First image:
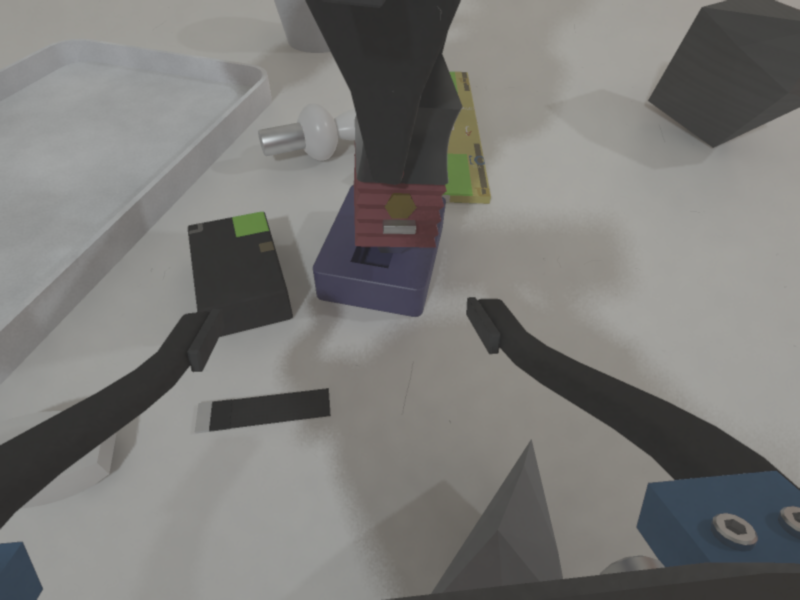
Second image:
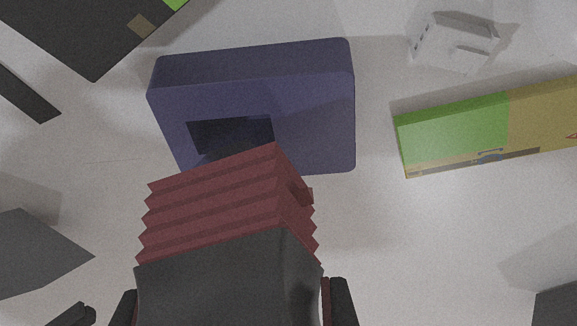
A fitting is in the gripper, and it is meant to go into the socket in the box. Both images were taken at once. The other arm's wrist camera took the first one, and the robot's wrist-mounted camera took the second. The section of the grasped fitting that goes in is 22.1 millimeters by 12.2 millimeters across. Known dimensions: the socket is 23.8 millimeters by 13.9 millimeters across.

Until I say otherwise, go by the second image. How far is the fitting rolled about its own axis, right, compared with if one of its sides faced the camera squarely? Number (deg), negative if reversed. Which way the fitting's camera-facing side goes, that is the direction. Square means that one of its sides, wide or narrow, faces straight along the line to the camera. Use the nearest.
-29
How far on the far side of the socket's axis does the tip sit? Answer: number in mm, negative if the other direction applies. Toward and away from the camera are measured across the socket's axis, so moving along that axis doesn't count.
4.7
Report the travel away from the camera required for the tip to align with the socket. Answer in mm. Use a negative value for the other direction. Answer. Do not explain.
-4.7
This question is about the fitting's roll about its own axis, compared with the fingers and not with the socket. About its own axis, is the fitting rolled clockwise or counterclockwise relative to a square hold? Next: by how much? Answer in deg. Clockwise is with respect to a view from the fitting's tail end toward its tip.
16 degrees counterclockwise
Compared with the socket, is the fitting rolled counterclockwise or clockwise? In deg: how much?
16 degrees counterclockwise
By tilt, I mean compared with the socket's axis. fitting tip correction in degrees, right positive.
4
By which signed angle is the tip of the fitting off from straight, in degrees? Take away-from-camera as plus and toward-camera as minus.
-2°
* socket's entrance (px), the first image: (377, 243)
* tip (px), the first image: (389, 241)
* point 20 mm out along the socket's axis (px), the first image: (376, 199)
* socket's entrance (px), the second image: (232, 135)
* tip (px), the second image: (233, 152)
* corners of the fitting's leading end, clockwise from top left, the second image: (208, 151), (247, 138), (258, 152), (220, 164)
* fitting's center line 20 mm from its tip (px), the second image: (232, 210)
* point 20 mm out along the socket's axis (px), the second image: (226, 190)
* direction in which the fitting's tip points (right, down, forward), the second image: [-0.06, -0.78, 0.62]
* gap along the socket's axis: 2.2 mm
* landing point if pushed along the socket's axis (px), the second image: (234, 146)
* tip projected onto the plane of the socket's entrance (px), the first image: (389, 246)
